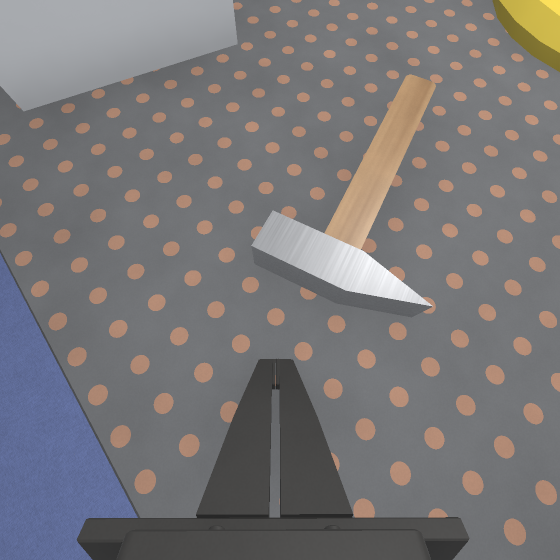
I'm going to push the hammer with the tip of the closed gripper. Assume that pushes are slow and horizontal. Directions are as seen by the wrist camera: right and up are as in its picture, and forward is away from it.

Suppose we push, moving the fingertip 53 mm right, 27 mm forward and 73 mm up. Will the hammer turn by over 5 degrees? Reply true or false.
true

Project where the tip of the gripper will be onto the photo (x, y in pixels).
(358, 234)
